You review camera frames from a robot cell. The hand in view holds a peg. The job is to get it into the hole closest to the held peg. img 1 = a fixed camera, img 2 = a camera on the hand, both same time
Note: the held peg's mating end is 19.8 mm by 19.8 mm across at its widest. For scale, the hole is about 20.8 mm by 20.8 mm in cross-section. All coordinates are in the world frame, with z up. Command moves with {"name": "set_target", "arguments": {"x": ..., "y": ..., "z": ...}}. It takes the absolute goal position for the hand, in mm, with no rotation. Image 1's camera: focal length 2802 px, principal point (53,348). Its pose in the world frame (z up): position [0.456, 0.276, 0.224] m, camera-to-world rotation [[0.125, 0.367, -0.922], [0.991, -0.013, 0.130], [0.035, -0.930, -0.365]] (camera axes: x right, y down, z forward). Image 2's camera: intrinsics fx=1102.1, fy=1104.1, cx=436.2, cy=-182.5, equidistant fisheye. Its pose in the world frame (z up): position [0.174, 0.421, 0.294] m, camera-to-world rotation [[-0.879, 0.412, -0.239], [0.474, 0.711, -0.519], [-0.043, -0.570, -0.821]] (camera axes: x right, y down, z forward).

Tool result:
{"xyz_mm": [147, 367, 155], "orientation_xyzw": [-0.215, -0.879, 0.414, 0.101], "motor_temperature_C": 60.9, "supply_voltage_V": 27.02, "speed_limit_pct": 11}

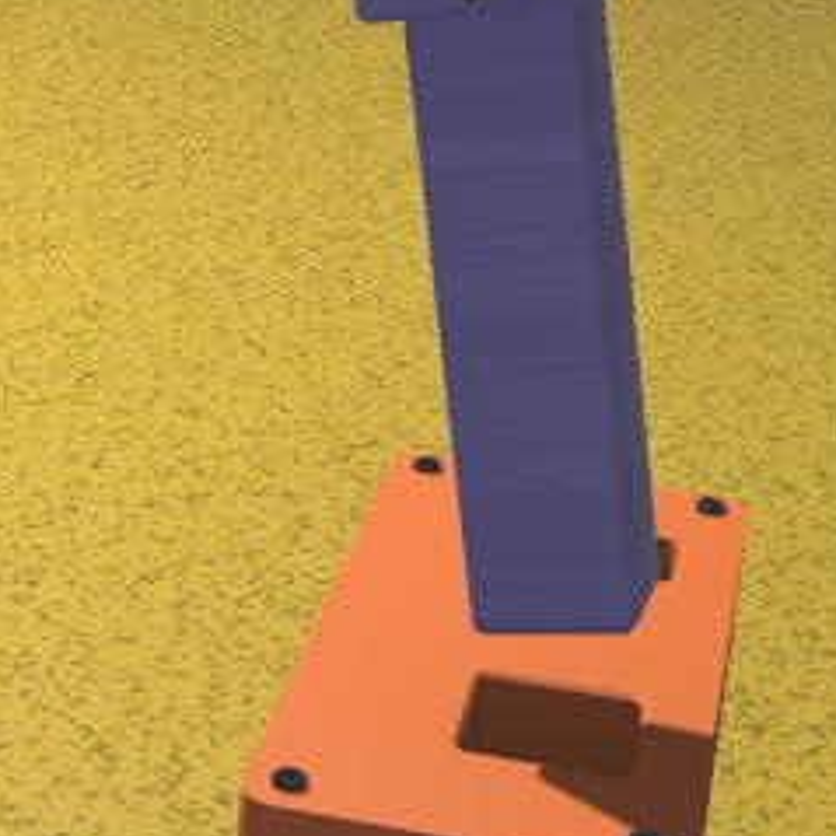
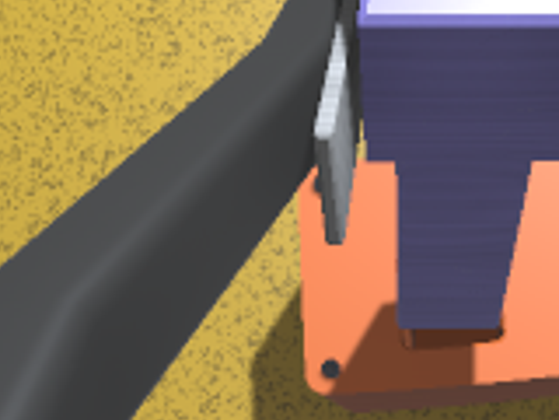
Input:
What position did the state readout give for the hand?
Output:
[147, 367, 155]

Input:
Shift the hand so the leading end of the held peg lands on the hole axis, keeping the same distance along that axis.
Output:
{"name": "set_target", "arguments": {"x": 147, "y": 367, "z": 155}}

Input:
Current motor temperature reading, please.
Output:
60.9 C
